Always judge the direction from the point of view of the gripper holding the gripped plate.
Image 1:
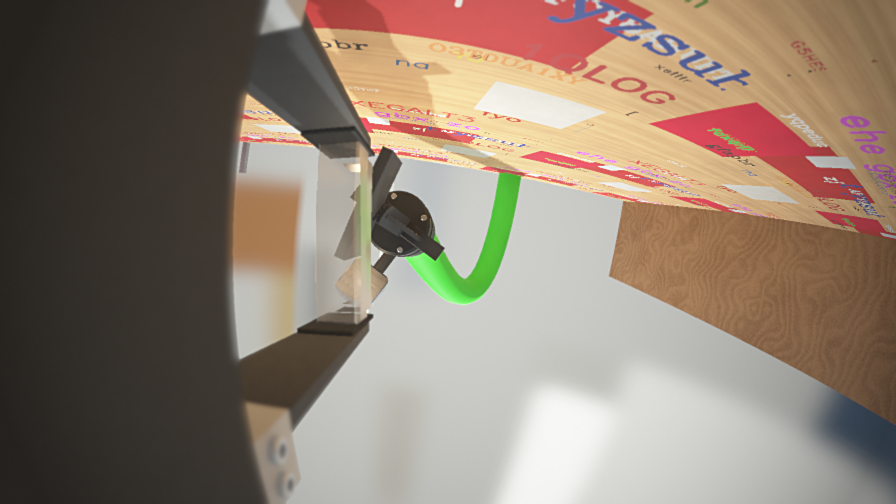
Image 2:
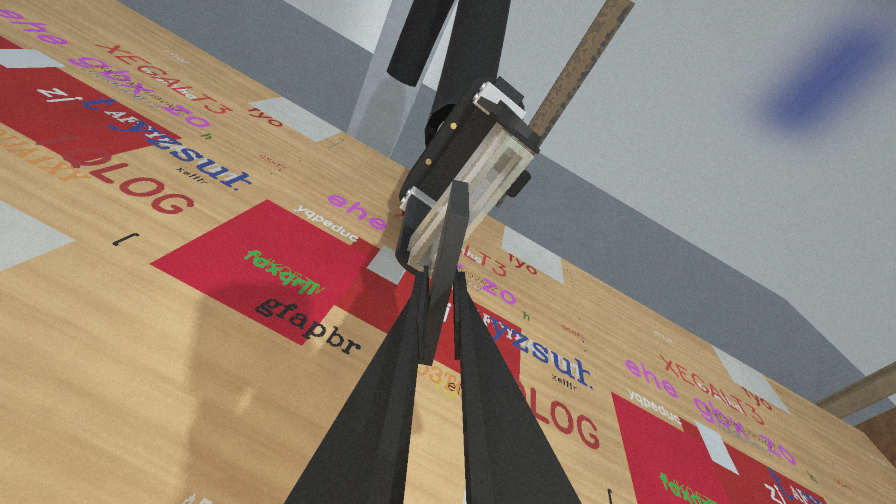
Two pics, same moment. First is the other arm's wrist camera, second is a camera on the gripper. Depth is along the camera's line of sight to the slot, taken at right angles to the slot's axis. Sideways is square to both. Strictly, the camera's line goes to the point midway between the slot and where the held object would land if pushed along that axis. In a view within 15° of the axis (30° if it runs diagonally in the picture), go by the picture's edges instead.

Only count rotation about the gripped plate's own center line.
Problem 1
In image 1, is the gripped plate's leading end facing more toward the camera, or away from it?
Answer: Toward

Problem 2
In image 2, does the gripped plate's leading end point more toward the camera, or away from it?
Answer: Away

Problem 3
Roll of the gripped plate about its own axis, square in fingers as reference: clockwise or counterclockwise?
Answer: Clockwise

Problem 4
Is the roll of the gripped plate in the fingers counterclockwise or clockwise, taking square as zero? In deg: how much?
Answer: 11.7° clockwise
